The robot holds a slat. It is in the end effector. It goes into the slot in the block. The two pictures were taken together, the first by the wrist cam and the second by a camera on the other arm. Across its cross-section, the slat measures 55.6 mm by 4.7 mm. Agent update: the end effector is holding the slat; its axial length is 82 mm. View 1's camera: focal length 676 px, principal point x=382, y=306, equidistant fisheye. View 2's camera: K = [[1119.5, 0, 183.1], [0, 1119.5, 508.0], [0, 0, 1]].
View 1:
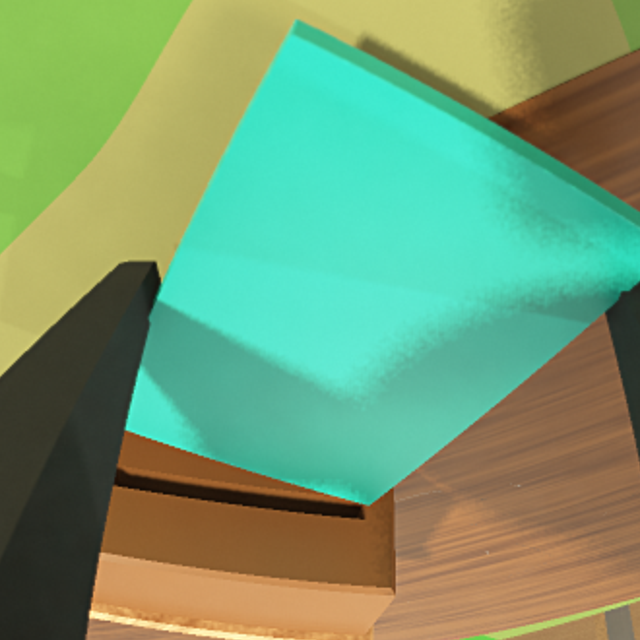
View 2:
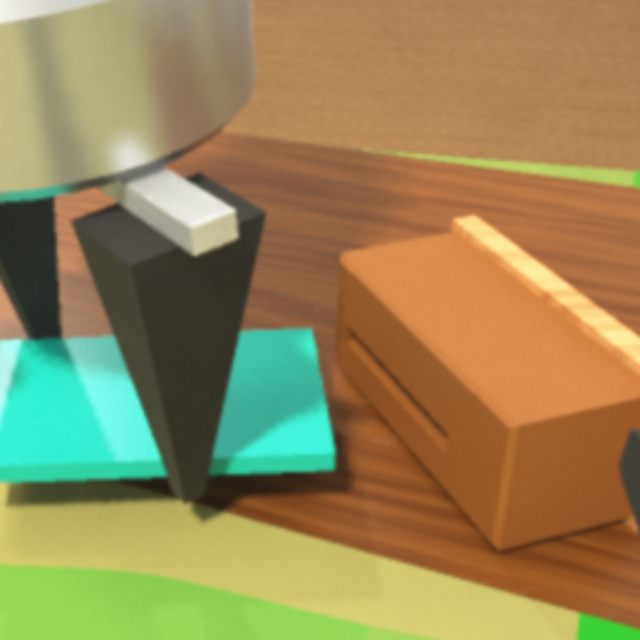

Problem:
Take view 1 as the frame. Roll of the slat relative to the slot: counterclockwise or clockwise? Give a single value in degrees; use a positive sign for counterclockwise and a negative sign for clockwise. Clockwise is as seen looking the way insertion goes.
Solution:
-1

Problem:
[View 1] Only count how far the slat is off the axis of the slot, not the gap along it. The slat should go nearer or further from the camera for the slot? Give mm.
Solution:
Further, 1 mm.

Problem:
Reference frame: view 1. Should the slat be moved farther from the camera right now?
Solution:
Yes

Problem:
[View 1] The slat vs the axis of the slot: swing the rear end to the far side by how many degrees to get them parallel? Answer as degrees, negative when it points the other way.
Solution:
0
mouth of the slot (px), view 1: x=239, y=494
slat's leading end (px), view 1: x=243, y=458
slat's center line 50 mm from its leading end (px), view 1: x=372, y=304
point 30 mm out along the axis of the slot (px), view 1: x=248, y=421
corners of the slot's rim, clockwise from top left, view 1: x=116, y=465, x=365, y=499, x=365, y=519, x=111, y=485
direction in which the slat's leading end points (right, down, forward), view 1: [-0.51, 0.59, 0.62]
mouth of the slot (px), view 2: x=392, y=383
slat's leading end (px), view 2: x=322, y=393
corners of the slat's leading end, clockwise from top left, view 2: x=312, y=328, x=335, y=452, x=334, y=469, x=311, y=343
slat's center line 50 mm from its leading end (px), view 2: x=116, y=401
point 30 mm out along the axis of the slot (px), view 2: x=278, y=408
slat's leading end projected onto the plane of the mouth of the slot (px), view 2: x=392, y=378
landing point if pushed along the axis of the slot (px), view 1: x=238, y=500
